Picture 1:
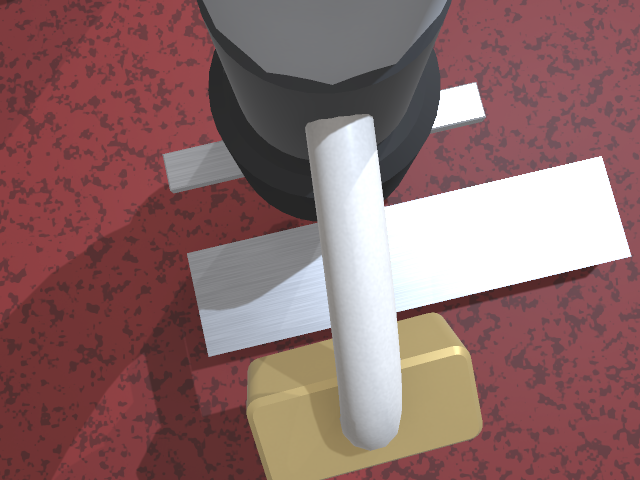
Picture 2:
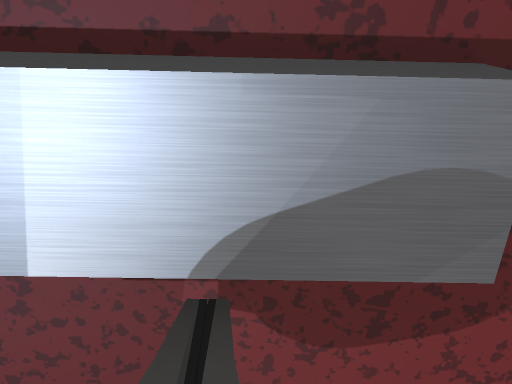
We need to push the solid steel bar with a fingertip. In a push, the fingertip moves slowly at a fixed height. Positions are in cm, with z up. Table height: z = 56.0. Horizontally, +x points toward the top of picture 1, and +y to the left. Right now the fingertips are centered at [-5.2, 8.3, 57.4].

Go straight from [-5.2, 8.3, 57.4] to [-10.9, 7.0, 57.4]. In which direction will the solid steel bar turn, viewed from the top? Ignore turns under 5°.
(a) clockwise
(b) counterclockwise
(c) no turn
b
